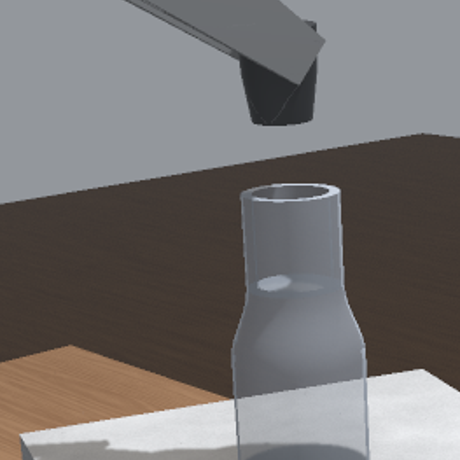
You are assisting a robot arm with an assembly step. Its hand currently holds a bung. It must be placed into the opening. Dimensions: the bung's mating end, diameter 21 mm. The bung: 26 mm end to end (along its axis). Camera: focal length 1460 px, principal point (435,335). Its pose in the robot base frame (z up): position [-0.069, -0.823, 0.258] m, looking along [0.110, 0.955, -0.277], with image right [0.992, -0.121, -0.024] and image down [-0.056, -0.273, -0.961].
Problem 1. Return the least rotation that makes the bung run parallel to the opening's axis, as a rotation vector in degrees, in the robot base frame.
[-3, 1, 0]

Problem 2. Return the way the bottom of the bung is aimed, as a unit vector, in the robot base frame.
[0.02, 0.05, -1.00]

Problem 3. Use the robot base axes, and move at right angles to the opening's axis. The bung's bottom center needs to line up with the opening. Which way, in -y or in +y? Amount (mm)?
Hard to tell from this view: probably between 10.0 mm -y and 1.0 mm +y. A closer look or another angle would help.

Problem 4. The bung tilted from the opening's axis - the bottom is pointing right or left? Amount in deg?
right, 1°

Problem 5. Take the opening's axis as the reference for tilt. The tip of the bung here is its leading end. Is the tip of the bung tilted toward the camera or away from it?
away

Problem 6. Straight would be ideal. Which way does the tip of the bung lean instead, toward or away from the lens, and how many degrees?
Away from the lens, 3°

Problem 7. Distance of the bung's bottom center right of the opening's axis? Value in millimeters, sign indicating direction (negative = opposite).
-1.2

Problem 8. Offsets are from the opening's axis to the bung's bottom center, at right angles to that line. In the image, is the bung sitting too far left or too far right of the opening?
Left

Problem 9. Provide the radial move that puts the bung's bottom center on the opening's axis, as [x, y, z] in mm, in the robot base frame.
[1.2, -3.7, 0.0]

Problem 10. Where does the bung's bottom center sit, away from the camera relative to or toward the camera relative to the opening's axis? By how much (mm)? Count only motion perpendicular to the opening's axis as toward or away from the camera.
Unclear from this view: probably between 3.0 mm toward and 9.0 mm away. A closer look or another angle would help.
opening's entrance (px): (290,192)
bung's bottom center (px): (282,120)
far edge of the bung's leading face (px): (282,114)
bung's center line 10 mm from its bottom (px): (279,84)
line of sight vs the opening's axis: 80°
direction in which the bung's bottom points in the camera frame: [0.03, 0.94, 0.33]
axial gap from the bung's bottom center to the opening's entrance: 19.7 mm
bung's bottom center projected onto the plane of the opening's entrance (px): (286,190)
